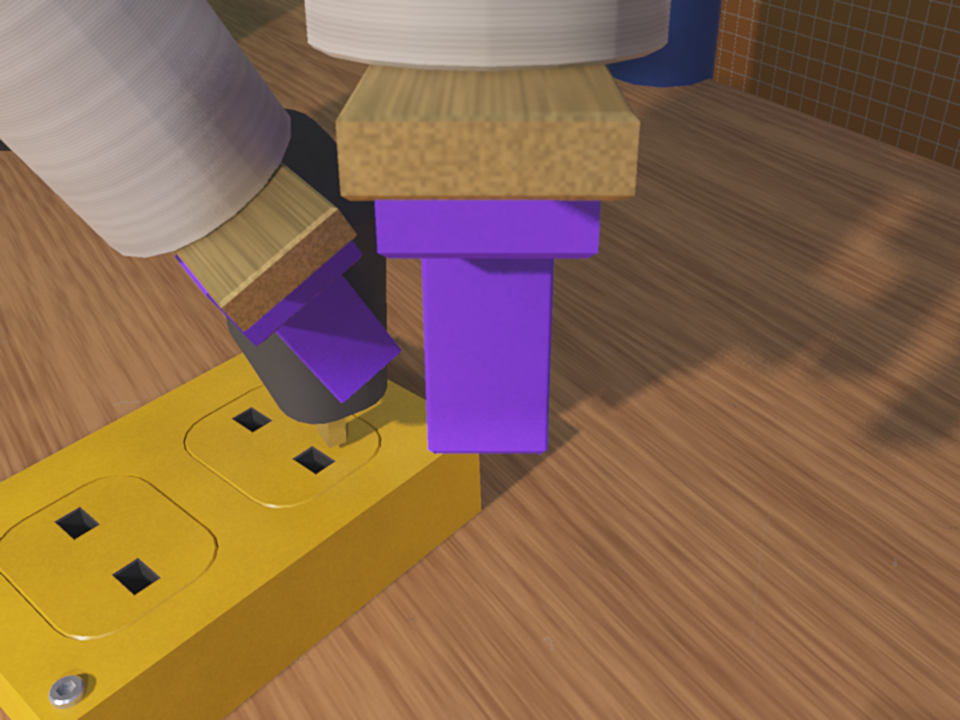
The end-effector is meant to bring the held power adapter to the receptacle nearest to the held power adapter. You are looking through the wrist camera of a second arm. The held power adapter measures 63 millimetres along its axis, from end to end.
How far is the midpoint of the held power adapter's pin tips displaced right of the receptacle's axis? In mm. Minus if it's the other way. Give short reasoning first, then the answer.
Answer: Tip at (310, 406), receptacle at (282, 439)
Gap along the axis ≈ 3.7 mm
Pushed straight in, it lands at (312, 419)
Its miss has a component of 33.3 px right
Scale that way ≈ 4.51 px/mm
Offset = 33.3 / 4.51 = 7.4 mm
Answer: 7.4
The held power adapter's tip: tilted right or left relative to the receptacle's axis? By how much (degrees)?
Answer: left, 3°
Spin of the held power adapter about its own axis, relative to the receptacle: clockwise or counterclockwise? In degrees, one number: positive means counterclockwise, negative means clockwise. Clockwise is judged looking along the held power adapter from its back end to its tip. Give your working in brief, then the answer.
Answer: Across its tip, its midline runs from (302, 409) to (318, 403)
Matched to the receptacle, that would run from (303, 410) to (316, 401)
So it's rolled about 15° clockwise
Answer: -15
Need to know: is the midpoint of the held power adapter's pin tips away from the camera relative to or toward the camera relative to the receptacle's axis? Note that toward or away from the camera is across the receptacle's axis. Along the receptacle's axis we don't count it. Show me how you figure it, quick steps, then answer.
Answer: Tip at (310, 406), receptacle at (282, 439)
Gap along the axis ≈ 3.7 mm
Pushed straight in, it lands at (312, 419)
Its miss has a component of 14.2 px away from the camera
Scale that way ≈ 2.71 px/mm
Offset = 14.2 / 2.71 = 5.2 mm
Answer: away
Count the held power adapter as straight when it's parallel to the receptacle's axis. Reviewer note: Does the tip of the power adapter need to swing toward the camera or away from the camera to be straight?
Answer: The tip needs to swing 9° toward the camera.
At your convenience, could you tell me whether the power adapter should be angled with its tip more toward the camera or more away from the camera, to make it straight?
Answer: Toward
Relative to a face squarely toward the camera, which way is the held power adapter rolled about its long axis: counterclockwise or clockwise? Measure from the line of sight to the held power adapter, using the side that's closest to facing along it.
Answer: counterclockwise
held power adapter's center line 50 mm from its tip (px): (294, 223)
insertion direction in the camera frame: [0.03, 0.82, 0.57]
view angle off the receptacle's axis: 52°
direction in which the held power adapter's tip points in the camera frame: [-0.06, 0.73, 0.68]
